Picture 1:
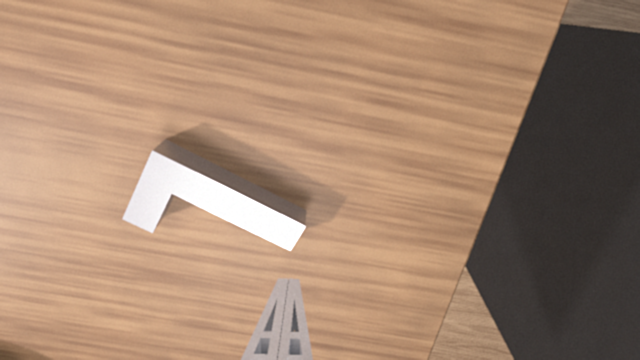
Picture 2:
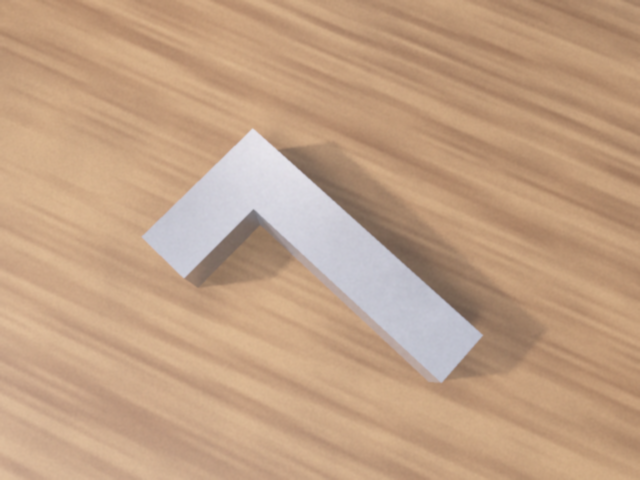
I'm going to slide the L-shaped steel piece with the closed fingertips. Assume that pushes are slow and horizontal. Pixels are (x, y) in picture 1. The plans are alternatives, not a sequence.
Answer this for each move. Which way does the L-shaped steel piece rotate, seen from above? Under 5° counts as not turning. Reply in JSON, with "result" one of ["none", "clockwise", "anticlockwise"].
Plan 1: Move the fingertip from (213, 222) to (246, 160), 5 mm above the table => {"result": "anticlockwise"}
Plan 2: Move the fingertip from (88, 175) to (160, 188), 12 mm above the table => {"result": "none"}
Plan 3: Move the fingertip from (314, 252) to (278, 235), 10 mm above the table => {"result": "none"}
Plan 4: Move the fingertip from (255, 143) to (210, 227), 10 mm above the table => {"result": "clockwise"}
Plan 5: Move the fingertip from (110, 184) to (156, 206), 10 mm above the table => {"result": "anticlockwise"}
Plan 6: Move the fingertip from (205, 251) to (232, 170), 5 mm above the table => {"result": "anticlockwise"}
